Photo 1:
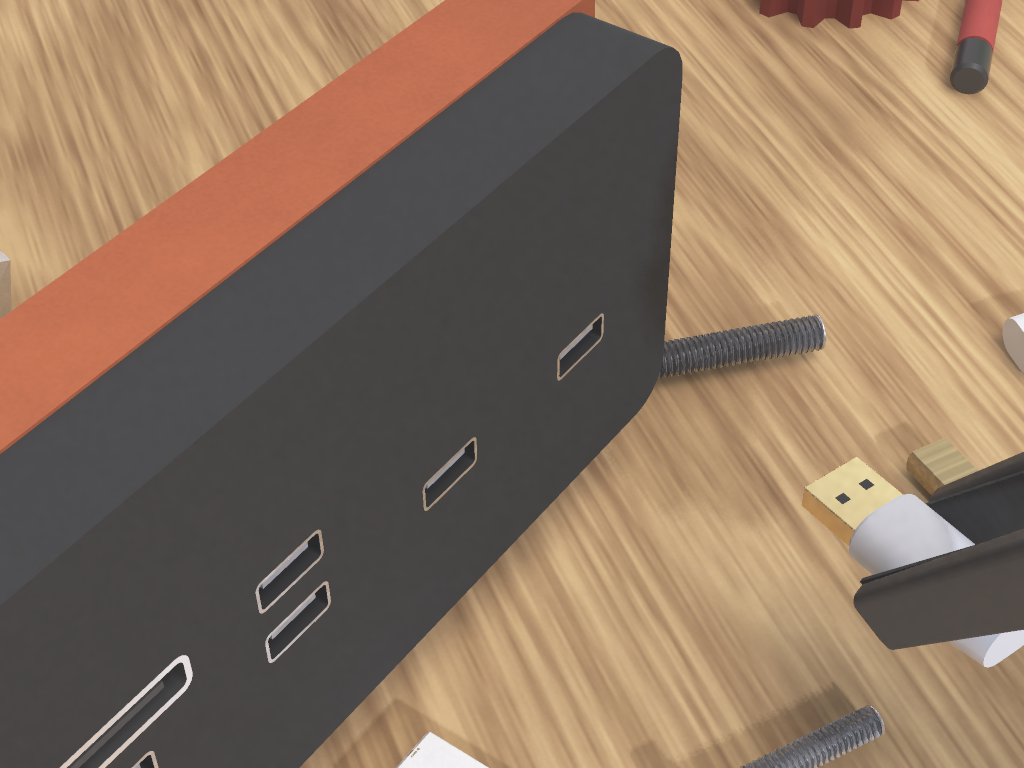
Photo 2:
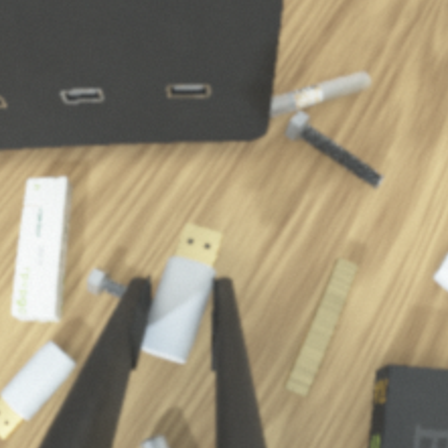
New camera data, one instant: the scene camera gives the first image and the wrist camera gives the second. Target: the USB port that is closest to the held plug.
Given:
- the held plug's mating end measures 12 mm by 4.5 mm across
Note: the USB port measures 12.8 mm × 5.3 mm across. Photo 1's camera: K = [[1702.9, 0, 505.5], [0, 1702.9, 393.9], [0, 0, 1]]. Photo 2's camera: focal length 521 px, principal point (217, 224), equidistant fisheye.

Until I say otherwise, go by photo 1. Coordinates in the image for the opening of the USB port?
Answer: (580, 346)

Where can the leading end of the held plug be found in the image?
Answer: (828, 480)

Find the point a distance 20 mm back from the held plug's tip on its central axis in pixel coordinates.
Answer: (916, 554)

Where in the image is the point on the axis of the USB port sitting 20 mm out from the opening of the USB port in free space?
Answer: (679, 394)

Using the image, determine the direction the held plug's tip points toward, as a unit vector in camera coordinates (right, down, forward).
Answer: [-0.59, -0.56, 0.59]

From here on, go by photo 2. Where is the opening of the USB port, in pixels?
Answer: (188, 91)

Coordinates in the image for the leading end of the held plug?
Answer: (204, 229)

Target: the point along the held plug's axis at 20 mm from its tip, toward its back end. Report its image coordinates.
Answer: (184, 289)

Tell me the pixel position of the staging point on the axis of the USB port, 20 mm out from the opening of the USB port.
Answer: (187, 141)

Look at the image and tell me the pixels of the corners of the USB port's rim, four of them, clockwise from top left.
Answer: (168, 86), (207, 85), (207, 95), (170, 96)

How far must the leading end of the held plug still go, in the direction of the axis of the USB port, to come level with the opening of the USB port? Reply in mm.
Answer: 46.5 mm

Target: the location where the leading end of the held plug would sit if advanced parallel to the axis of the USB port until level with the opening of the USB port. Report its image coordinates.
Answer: (204, 106)

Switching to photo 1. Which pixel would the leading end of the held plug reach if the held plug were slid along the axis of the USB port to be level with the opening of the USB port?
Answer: (596, 367)

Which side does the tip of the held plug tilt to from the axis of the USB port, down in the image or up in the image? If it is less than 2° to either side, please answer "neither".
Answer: up

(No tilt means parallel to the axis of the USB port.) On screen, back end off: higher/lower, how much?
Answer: Lower, 13°

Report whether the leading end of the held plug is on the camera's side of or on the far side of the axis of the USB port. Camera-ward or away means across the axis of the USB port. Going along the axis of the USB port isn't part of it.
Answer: far side

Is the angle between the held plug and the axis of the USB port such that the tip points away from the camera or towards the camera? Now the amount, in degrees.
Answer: 12° away

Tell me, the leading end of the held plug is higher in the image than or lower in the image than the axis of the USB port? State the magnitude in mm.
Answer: 2.0 mm lower

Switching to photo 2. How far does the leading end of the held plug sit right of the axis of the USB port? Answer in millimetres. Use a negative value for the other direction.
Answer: 5.6

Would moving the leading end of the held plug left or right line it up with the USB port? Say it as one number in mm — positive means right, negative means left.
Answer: -5.6
